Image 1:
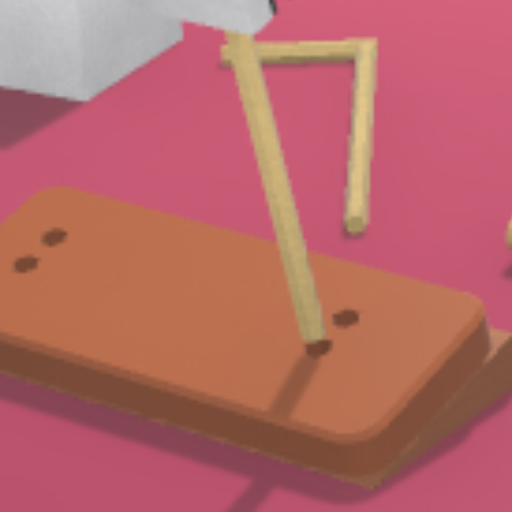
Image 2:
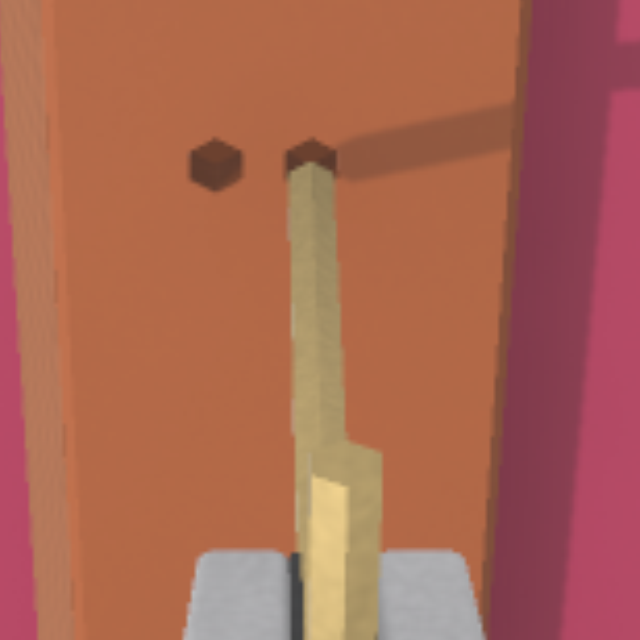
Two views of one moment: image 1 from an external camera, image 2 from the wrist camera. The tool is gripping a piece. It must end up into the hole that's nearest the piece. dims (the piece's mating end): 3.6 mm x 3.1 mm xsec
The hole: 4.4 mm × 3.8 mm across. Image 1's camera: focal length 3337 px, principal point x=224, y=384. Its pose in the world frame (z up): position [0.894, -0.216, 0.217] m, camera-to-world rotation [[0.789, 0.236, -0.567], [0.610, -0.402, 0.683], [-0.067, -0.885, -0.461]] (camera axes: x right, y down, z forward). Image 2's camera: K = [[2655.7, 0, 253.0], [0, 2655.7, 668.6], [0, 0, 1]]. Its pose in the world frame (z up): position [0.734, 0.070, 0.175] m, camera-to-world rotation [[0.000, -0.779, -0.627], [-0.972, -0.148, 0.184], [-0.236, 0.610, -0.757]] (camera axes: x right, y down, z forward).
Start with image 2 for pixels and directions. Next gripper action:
It's lined up and straight, so slide it straight in.
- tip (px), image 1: x=314, y=335
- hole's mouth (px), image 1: x=318, y=347
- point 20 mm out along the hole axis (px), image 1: x=289, y=231
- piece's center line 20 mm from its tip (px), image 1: x=285, y=219
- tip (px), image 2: x=310, y=182
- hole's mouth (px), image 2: x=311, y=165
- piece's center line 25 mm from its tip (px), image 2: x=317, y=374
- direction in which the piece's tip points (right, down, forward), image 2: [0.00, -0.63, 0.78]
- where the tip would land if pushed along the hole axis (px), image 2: x=310, y=168
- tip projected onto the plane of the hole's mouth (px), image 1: x=317, y=346
